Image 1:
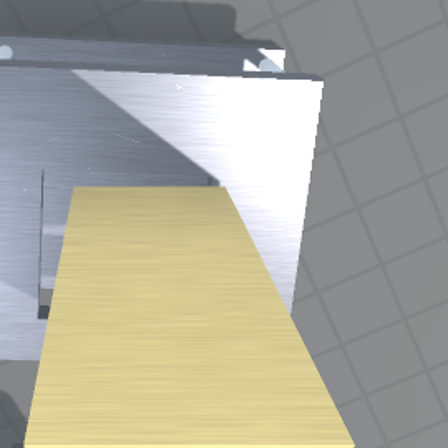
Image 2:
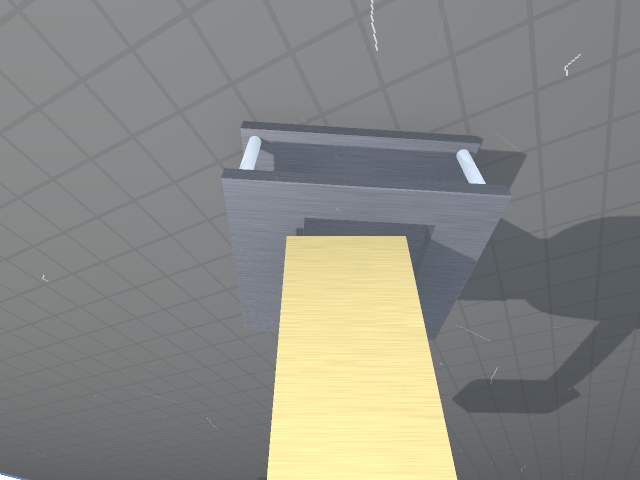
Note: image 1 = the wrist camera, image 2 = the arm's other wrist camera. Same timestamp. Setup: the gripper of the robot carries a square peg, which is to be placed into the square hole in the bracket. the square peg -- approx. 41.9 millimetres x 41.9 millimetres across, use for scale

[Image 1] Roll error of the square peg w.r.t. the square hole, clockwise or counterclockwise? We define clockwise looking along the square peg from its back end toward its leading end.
Counterclockwise
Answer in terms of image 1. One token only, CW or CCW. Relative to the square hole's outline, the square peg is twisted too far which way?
CCW
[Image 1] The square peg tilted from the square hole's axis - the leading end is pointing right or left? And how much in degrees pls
1 deg right
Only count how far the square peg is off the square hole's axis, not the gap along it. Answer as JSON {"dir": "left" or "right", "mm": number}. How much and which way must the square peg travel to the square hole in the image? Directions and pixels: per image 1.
{"dir": "left", "mm": 7}
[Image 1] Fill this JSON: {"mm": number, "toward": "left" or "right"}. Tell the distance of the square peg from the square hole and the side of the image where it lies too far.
{"mm": 7, "toward": "right"}
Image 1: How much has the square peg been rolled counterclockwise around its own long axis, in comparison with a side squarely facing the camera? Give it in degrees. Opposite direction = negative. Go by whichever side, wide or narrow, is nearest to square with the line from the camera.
-7
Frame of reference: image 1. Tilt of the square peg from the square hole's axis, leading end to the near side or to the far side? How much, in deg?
5 deg to the far side
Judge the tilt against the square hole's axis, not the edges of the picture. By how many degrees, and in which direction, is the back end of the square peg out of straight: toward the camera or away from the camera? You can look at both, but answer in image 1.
5°, toward the camera
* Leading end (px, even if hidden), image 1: x=148, y=256
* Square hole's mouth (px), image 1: x=122, y=249
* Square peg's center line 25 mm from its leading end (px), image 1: x=154, y=306
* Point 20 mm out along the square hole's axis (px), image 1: x=125, y=293
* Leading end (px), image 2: x=343, y=268
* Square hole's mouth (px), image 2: x=361, y=265
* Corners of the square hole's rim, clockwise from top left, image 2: x=303, y=217, x=435, y=225, x=406, y=303, x=301, y=298
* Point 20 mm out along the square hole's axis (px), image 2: x=364, y=306
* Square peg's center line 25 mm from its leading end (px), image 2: x=346, y=326
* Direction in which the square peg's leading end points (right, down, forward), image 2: [0.00, -0.75, 0.66]
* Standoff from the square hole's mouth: 2 mm
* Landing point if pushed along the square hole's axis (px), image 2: x=343, y=264
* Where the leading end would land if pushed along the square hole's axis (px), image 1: x=148, y=251
